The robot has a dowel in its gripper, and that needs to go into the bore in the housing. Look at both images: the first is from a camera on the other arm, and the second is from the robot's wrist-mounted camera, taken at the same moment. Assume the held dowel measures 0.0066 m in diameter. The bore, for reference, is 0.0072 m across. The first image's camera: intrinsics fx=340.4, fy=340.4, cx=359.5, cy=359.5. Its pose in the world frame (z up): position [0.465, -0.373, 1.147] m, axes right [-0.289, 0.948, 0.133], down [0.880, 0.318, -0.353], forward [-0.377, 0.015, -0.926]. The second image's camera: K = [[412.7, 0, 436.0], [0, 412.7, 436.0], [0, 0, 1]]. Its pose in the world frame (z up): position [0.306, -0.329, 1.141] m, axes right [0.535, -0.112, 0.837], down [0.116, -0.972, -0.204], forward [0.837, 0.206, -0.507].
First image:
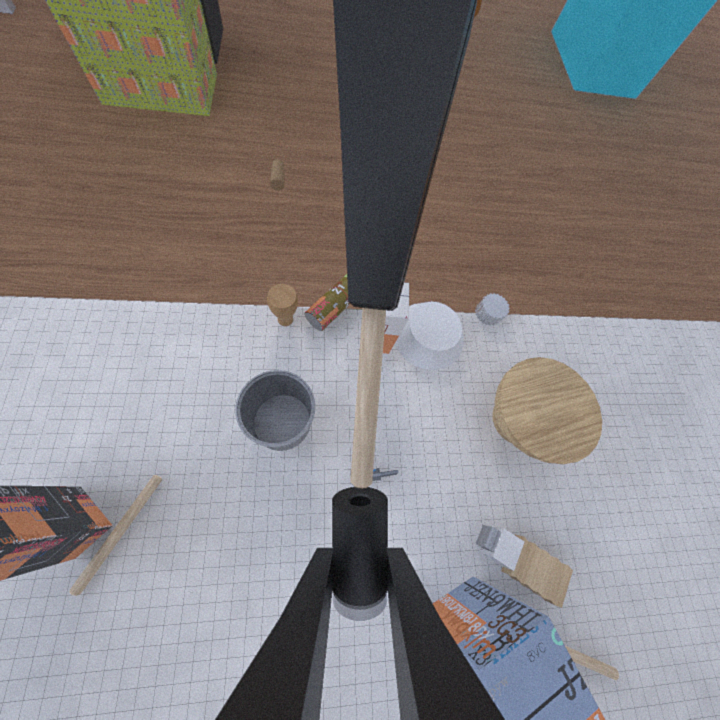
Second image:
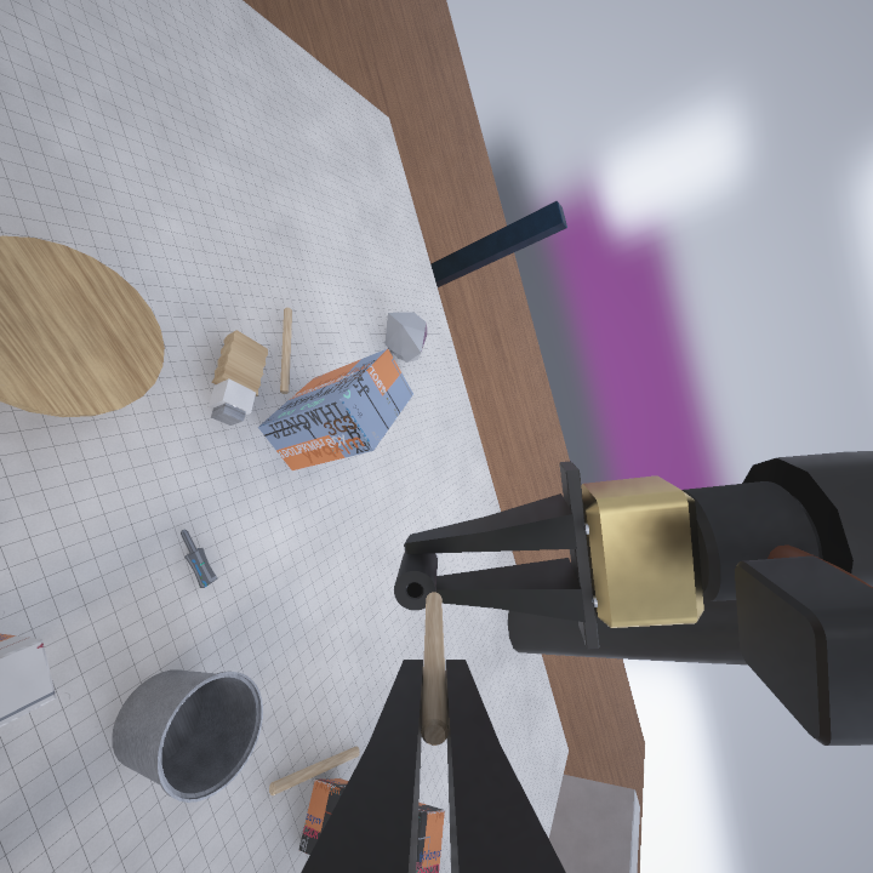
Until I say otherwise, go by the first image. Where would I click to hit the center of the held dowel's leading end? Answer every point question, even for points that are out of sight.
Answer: x=361, y=483
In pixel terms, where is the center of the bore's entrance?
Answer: x=359, y=499
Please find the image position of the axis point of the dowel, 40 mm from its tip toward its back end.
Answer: x=371, y=353
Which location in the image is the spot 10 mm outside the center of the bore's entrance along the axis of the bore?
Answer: x=359, y=470
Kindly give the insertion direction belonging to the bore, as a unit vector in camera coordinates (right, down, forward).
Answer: [0.00, 0.99, 0.11]
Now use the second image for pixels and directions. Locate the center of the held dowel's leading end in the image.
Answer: x=433, y=599
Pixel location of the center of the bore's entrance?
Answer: x=414, y=590
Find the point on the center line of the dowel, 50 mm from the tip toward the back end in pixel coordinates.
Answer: x=434, y=672
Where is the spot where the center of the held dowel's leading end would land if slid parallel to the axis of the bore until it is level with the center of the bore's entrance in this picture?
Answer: x=434, y=587
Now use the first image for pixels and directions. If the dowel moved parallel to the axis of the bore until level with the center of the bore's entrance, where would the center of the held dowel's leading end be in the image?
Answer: x=361, y=515
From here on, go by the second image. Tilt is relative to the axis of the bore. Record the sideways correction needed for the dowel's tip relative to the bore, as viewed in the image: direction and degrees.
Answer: Right, 2°
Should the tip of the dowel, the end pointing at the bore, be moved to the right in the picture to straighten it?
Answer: Yes
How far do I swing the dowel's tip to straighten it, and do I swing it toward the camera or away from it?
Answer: 5°, toward the camera
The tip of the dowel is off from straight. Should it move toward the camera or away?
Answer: toward
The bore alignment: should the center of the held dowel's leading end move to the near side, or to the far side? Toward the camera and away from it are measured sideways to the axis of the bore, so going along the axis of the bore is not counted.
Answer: Far side
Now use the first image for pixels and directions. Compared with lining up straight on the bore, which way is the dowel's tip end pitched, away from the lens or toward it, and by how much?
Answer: Away from the lens, 3°
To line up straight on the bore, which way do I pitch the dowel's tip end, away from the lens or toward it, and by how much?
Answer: Toward the lens, 3°
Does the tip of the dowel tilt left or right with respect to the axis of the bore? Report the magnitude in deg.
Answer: Left, 4 degrees
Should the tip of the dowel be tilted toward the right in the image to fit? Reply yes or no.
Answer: yes
